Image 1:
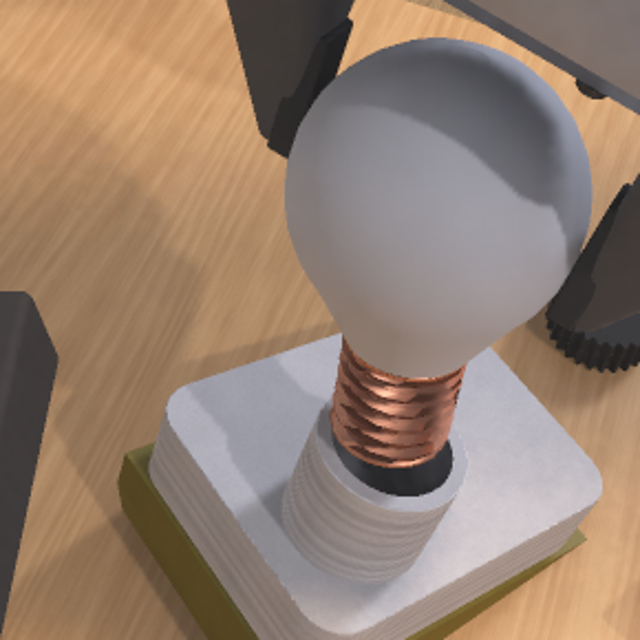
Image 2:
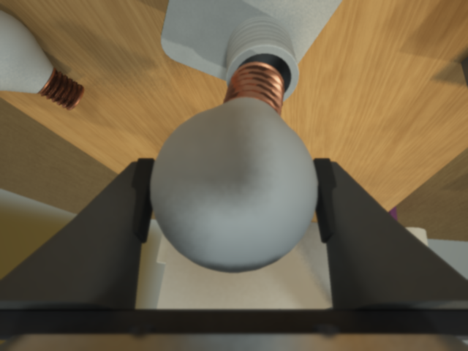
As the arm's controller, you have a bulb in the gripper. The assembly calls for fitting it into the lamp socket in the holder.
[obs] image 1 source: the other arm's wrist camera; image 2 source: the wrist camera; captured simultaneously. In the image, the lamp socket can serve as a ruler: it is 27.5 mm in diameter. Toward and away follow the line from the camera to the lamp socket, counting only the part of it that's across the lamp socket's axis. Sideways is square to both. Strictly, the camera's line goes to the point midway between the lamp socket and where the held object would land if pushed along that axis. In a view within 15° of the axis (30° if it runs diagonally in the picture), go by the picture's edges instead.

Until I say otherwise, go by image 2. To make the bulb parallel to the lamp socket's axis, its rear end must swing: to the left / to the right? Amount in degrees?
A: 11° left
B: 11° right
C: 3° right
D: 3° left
B
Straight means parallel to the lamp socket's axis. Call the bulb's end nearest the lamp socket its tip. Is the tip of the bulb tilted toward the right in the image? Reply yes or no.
yes
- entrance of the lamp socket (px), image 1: (393,444)
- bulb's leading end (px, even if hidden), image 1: (388,426)
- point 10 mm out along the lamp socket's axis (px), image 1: (408,415)
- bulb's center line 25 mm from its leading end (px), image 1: (407,337)
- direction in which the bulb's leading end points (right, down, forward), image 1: [-0.16, 0.74, 0.65]
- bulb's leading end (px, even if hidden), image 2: (257,85)
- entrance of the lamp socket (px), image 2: (262,81)
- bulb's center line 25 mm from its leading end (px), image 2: (249,121)
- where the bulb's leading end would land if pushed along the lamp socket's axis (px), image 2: (256,81)
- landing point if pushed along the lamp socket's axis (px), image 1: (382,438)
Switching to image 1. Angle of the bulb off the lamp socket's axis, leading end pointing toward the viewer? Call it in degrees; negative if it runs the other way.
+1
